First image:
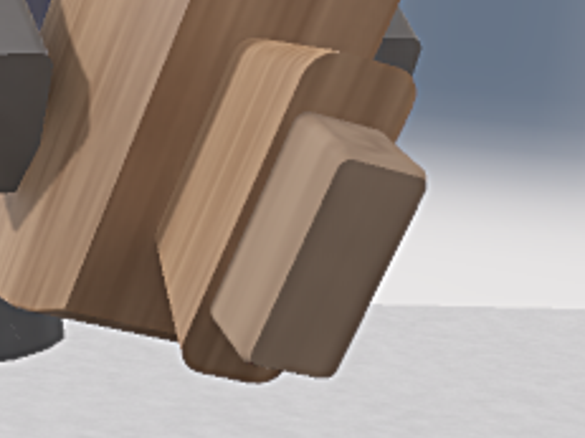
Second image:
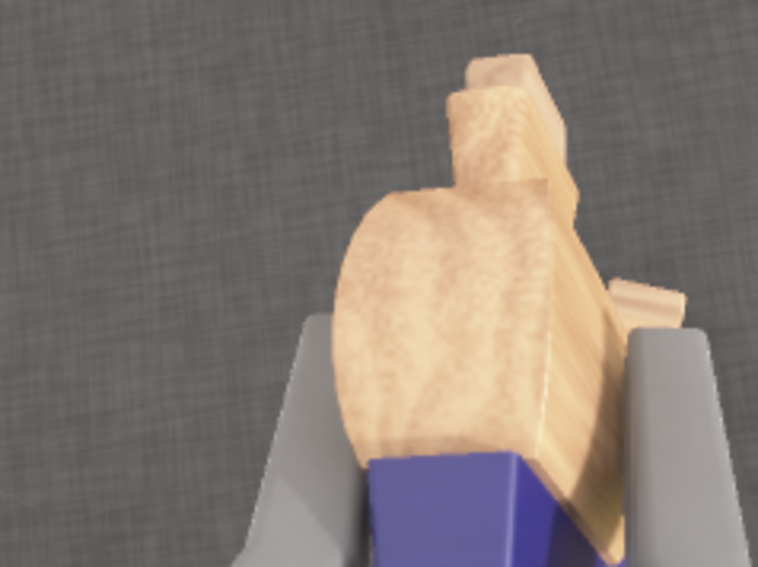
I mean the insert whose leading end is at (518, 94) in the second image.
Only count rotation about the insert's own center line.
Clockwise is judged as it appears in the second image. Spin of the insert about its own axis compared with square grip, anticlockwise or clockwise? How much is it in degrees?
17° anticlockwise
